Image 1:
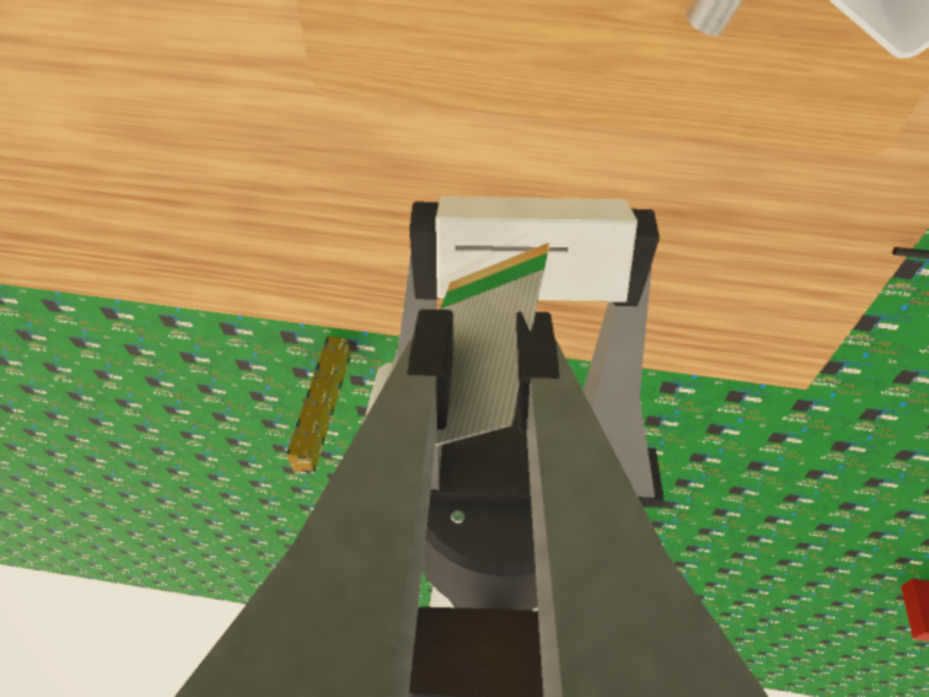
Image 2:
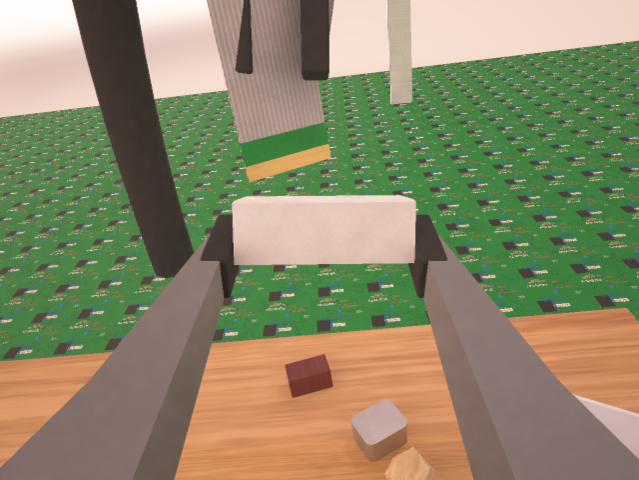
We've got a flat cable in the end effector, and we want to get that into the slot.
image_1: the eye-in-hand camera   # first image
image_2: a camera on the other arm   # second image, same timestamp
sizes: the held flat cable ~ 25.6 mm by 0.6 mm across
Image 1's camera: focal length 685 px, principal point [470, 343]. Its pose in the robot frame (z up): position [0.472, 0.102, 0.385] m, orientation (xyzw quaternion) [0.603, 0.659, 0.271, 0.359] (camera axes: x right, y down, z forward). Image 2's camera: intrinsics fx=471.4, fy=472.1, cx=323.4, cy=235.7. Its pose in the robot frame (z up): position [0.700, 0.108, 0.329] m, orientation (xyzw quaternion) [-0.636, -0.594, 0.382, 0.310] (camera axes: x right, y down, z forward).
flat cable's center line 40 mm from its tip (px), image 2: [259, 7]
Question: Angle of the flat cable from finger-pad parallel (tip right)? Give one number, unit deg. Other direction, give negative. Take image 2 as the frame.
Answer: 10
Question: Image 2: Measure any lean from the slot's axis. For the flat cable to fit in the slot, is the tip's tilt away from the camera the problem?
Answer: Yes
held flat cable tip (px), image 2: [291, 169]
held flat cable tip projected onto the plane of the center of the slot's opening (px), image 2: [292, 197]
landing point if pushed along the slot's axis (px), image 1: [497, 251]
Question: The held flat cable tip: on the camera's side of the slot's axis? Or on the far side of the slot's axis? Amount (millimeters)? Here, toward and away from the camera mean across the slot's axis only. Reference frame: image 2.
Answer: camera's side, 0.4 mm
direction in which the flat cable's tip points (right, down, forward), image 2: [0.17, 0.93, 0.34]
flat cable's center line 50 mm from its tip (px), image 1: [447, 433]
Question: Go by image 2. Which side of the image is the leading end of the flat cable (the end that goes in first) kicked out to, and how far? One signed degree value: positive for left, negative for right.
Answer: -10°
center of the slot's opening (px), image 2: [303, 197]
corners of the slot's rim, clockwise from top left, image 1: [454, 245], [568, 247], [568, 252], [454, 250]
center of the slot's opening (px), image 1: [511, 249]
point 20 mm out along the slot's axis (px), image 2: [302, 122]
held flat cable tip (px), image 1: [497, 264]
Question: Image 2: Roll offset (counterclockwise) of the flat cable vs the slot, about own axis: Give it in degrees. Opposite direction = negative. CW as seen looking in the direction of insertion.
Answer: 31
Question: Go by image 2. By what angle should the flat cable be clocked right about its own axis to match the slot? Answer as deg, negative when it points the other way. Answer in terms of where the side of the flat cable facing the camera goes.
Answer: -31
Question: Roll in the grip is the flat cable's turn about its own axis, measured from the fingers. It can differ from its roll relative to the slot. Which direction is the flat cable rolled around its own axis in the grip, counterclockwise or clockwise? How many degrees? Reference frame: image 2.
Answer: counterclockwise, 32 degrees
